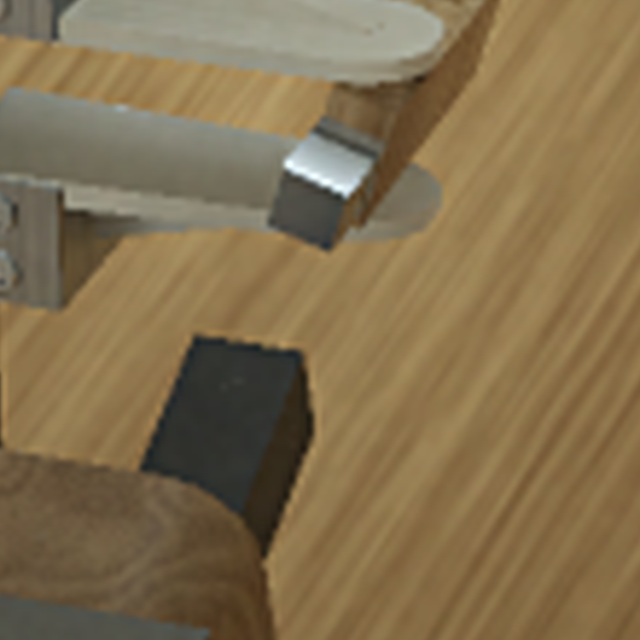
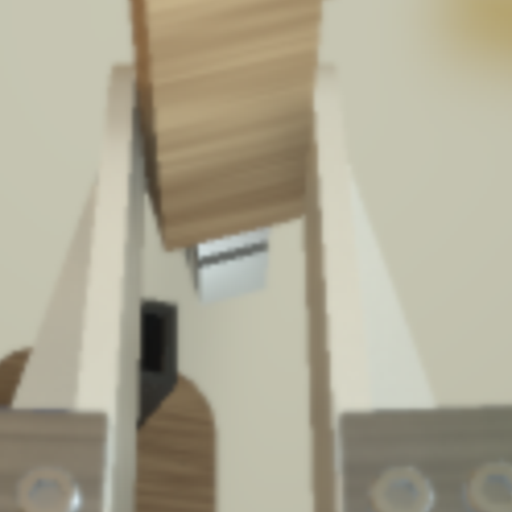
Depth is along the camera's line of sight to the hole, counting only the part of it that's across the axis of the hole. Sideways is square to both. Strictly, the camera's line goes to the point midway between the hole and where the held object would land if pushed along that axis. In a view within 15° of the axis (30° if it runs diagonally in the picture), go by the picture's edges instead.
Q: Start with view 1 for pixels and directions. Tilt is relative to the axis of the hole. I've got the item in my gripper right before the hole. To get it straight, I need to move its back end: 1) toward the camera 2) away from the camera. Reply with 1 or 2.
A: 1
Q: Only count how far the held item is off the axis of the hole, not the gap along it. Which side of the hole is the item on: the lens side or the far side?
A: the lens side
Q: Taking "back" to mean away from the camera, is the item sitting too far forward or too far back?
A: too far forward
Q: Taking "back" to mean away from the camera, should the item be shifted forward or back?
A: back
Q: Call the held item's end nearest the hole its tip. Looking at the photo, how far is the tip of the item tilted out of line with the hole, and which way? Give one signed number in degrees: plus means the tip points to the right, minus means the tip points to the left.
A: -8°
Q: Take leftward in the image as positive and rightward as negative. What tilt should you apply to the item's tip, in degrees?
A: -8°
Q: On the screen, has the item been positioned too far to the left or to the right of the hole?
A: It has been positioned too far to the left.
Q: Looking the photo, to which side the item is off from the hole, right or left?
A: Left
